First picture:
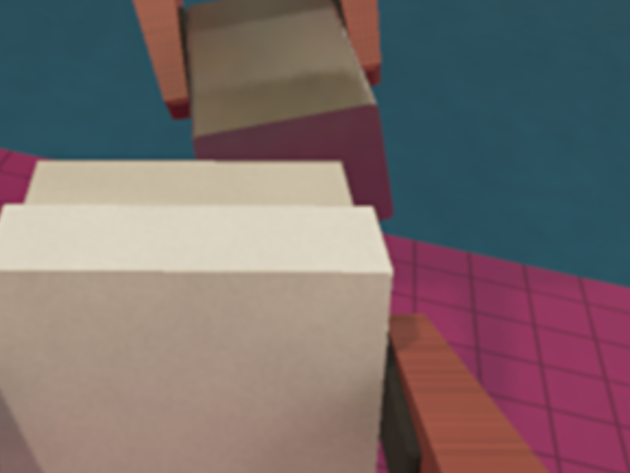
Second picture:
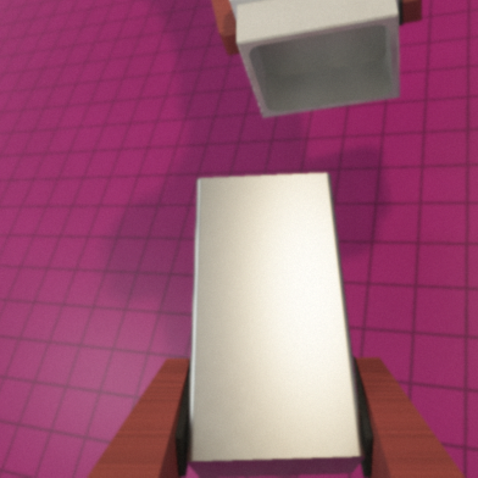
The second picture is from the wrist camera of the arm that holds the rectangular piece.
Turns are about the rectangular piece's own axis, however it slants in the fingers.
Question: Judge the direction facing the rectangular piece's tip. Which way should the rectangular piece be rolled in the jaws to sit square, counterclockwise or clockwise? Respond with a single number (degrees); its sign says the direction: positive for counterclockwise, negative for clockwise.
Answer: 0.0
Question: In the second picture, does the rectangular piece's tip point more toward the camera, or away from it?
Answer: Away
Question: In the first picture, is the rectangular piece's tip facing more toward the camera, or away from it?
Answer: Toward
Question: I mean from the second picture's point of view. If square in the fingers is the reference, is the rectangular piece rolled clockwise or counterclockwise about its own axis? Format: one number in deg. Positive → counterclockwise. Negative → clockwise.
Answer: 0.0
